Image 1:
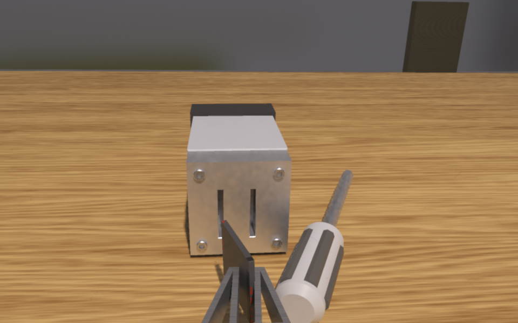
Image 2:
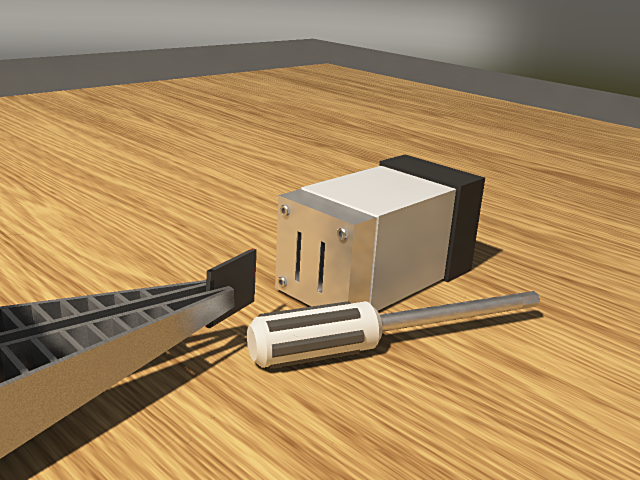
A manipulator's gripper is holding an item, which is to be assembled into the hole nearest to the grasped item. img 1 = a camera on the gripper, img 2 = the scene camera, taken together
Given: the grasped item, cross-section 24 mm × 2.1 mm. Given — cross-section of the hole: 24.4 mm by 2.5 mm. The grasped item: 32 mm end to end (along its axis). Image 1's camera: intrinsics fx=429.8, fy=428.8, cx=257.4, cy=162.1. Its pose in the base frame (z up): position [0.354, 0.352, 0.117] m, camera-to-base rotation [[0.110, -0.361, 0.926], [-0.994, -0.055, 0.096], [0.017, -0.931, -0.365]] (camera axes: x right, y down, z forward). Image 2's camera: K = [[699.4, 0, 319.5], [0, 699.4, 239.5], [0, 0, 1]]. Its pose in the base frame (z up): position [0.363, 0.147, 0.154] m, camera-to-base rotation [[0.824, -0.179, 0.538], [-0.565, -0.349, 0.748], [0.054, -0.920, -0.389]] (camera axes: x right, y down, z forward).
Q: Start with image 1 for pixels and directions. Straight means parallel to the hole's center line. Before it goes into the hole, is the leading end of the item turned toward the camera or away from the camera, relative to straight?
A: away

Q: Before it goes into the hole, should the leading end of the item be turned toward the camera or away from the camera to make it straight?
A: toward

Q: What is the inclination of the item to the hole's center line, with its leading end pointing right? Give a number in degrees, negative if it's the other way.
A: -15

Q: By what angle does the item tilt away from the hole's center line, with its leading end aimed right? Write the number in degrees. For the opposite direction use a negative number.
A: -15
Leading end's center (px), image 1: (224, 247)
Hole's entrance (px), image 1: (220, 214)
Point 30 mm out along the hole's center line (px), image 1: (221, 251)
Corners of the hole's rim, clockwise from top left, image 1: (217, 190), (223, 190), (223, 237), (218, 237)
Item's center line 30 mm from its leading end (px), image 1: (250, 289)
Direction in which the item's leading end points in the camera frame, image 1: [-0.35, -0.29, 0.89]
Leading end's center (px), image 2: (253, 275)
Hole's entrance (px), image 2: (298, 257)
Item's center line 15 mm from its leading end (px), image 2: (233, 286)
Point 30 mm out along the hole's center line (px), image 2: (247, 275)
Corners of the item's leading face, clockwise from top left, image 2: (252, 248), (257, 249), (254, 301), (250, 300)
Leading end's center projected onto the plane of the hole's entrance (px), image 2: (300, 258)
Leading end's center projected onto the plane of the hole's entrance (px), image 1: (223, 214)

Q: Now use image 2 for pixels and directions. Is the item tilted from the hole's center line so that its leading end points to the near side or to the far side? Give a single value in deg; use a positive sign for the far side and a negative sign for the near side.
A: 15

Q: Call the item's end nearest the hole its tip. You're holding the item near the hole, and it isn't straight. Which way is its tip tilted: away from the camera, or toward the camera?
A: away
